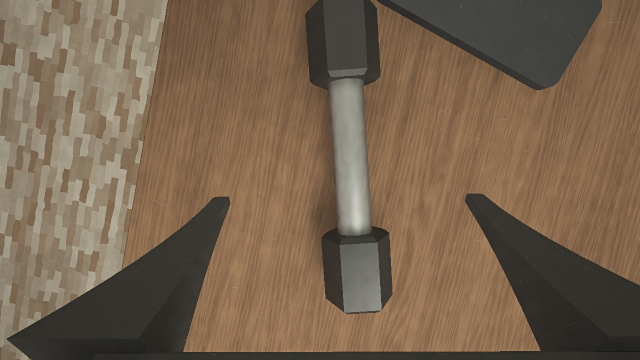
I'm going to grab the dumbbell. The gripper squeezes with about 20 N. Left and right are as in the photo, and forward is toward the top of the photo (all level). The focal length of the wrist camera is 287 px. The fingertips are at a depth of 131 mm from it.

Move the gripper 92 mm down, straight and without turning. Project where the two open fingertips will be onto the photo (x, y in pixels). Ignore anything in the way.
(268, 183) and (407, 181)

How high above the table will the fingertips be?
-6 mm

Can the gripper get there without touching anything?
No

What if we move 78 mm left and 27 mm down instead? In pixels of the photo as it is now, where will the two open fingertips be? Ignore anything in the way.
(107, 192) and (299, 190)

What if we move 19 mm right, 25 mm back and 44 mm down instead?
(284, 229) and (460, 227)
